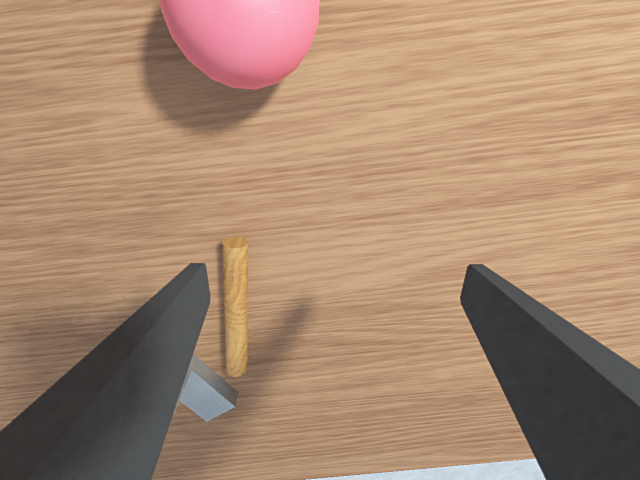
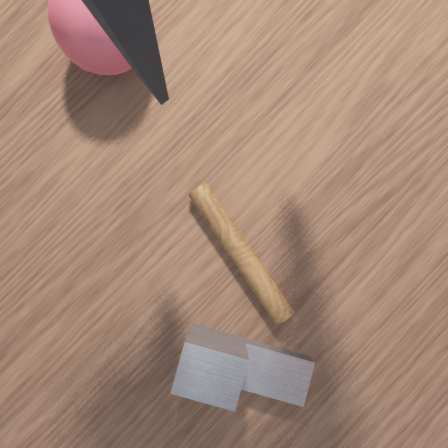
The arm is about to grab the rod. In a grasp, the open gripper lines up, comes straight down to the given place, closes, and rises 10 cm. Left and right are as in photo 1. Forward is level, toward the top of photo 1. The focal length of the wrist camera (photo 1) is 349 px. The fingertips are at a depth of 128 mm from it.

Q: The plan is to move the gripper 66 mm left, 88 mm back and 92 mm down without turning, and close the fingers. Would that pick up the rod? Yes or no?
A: No
